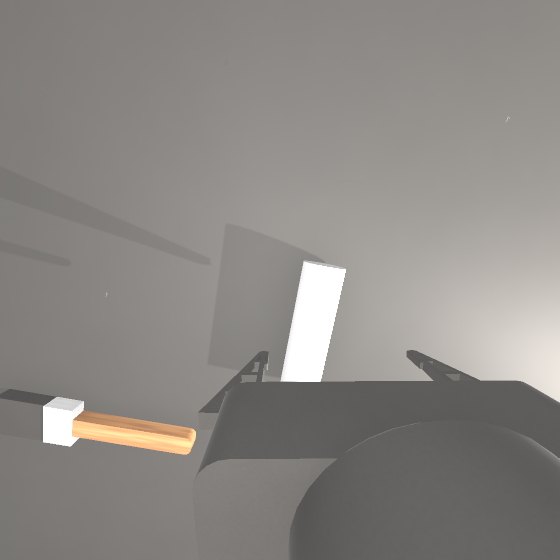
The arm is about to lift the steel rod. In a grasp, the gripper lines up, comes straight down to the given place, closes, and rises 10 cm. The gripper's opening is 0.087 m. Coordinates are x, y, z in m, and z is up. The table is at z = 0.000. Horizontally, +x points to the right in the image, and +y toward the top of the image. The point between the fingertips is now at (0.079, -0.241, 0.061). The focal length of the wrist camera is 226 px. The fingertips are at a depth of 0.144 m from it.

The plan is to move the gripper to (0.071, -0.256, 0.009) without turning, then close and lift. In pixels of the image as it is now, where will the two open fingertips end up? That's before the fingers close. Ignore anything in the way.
(263, 340) and (362, 340)

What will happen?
It's held firmly, and lifts cleanly.
